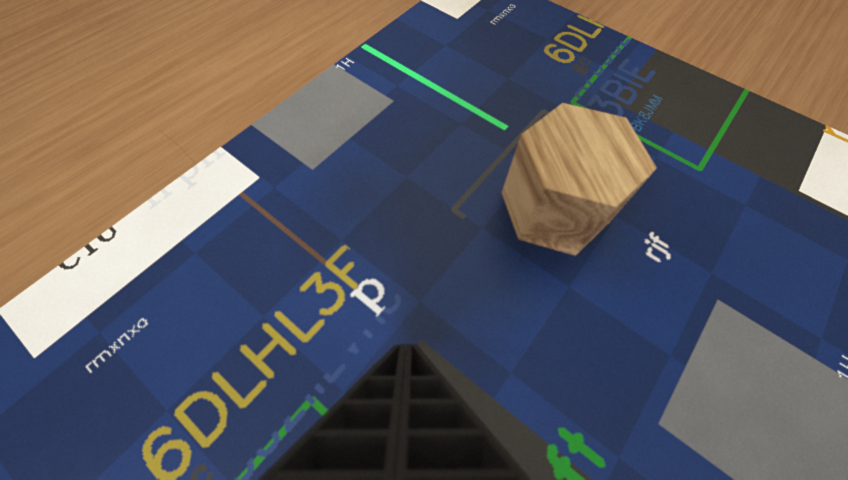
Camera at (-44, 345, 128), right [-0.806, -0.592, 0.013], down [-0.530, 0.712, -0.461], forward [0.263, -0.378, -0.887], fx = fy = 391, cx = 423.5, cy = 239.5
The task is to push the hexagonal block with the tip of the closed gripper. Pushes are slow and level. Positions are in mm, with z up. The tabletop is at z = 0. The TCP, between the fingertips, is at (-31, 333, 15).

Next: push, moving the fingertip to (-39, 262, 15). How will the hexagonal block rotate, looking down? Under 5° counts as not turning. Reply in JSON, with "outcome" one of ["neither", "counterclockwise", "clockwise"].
{"outcome": "neither"}

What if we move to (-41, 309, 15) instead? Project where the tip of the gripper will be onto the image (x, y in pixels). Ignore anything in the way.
(482, 322)

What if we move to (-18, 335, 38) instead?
(351, 326)
